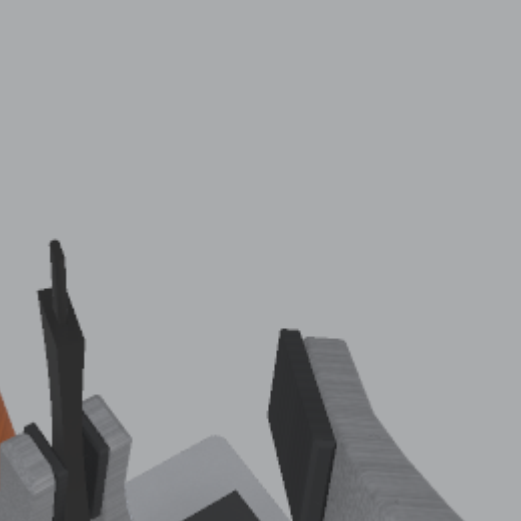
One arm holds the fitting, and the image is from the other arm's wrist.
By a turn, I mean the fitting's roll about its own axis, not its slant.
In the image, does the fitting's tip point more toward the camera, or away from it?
toward
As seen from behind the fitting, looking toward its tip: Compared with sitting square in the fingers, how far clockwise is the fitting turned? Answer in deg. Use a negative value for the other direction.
-18
